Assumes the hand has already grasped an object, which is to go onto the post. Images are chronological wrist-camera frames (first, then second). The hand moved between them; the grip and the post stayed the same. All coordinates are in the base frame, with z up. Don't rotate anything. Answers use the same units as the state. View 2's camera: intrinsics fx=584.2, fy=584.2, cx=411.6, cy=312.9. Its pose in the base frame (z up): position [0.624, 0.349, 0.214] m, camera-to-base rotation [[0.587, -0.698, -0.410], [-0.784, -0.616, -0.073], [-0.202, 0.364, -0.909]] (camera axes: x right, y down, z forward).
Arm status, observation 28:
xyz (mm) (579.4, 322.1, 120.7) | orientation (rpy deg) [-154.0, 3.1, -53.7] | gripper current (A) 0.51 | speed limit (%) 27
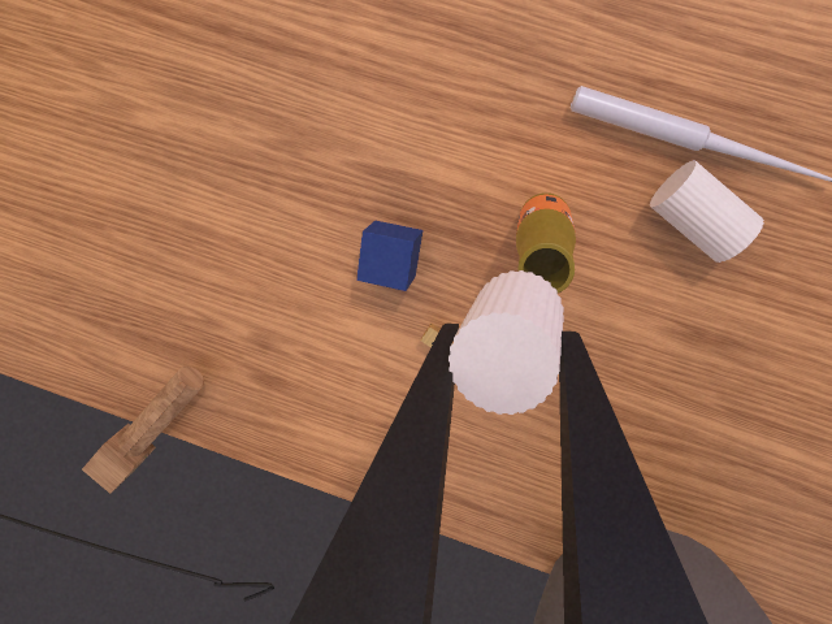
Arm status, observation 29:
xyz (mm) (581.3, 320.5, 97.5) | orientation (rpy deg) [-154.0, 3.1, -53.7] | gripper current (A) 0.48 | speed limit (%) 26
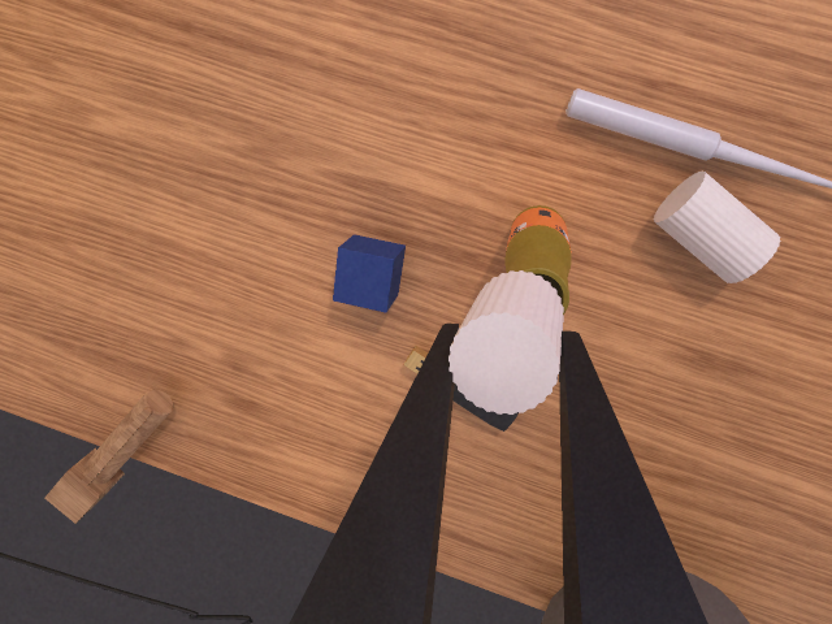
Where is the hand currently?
(581.3, 320.5, 97.5)
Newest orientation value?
[-154.0, 3.1, -53.7]
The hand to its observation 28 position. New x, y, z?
(579.4, 322.1, 120.7)
